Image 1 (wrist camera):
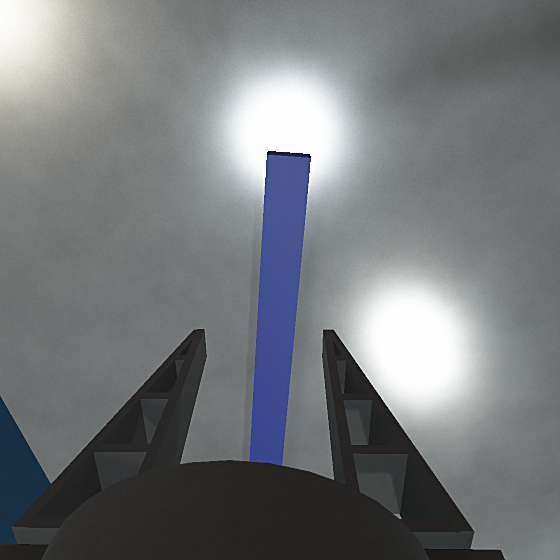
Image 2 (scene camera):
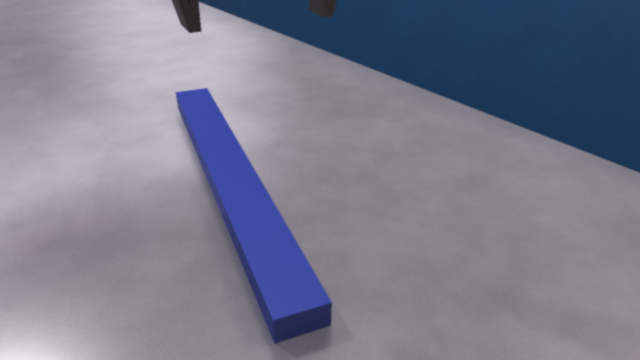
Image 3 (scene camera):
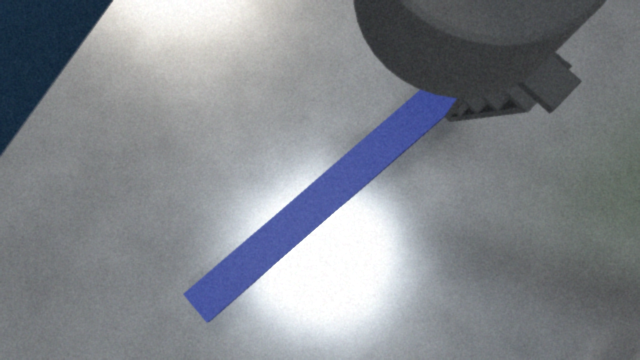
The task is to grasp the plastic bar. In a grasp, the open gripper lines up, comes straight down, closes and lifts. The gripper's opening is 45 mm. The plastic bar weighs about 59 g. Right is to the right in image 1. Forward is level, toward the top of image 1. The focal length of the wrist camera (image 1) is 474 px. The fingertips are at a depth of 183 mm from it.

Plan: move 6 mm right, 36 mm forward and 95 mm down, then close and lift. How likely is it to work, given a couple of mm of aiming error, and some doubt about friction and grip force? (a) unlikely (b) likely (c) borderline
b

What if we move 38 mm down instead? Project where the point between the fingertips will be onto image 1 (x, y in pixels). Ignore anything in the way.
[268, 298]

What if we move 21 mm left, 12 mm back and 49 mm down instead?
[226, 309]

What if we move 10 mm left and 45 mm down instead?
[247, 292]

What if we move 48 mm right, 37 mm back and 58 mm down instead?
[361, 345]
